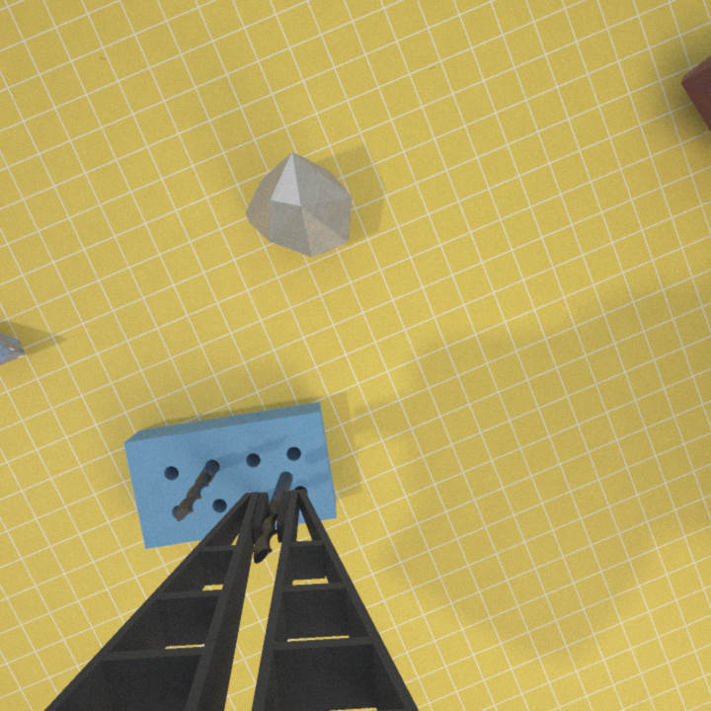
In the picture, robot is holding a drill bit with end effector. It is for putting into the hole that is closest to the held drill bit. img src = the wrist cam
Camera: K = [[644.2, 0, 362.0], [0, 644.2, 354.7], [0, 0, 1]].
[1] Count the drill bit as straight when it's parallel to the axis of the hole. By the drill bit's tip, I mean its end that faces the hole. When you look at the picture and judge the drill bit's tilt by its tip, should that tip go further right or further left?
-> The tip should go further left.

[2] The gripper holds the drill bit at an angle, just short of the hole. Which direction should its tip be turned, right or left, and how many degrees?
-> Left, 1.6 degrees

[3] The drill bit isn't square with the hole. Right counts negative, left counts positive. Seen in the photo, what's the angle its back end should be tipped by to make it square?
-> -1.6°

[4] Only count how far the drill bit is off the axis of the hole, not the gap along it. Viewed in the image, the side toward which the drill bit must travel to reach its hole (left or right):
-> Right

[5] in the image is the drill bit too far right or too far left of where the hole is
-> too far left

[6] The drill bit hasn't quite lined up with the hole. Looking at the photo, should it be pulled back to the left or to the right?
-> It should be pulled back to the right.

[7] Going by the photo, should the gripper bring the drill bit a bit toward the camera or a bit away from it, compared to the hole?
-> A bit toward the camera, 4 mm.
